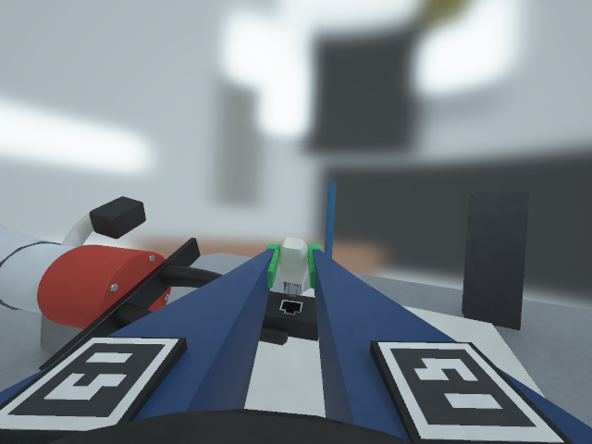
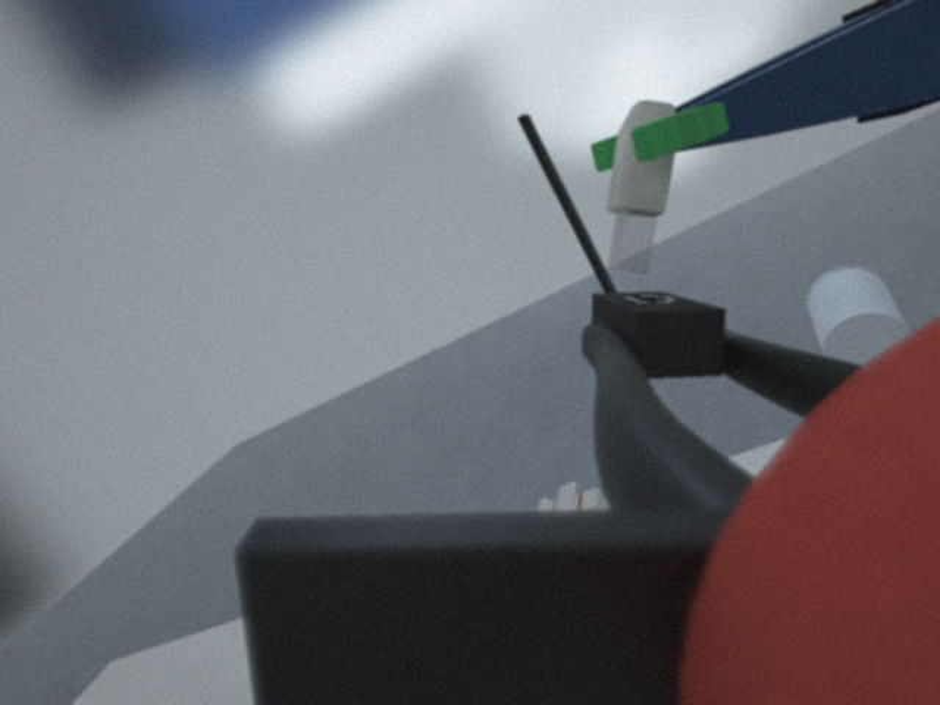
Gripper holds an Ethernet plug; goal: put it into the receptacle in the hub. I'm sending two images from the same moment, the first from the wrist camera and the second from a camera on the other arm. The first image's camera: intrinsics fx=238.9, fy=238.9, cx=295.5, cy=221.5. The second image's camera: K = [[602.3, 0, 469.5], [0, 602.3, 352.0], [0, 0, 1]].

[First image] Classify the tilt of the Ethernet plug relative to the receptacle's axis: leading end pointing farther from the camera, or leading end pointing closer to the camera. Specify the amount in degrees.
farther, 9°
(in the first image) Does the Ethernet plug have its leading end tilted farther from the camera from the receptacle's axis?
yes
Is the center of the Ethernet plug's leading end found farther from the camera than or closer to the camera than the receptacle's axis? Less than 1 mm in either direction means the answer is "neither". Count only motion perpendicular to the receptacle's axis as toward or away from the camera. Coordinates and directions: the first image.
farther
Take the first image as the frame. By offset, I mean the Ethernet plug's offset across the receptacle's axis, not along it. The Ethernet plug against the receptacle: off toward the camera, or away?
away
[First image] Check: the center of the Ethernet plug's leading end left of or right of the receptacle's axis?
right
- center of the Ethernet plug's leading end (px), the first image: (294, 290)
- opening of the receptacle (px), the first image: (291, 306)
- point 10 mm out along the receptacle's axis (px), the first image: (291, 294)
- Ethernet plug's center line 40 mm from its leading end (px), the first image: (293, 245)
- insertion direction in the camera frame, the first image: [0.00, 0.88, 0.47]
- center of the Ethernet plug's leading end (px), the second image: (624, 270)
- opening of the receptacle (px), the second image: (647, 299)
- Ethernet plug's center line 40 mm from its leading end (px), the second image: (650, 113)
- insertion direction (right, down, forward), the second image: [0.03, 0.98, 0.20]
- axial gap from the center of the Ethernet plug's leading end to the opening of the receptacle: 7.8 mm
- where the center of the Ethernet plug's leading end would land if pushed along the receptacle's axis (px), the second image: (624, 299)
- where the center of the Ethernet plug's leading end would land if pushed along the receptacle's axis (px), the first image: (294, 299)
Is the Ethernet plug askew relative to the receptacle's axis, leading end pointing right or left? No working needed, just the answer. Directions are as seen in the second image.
left
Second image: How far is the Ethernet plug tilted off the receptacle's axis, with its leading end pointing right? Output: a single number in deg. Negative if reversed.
-8
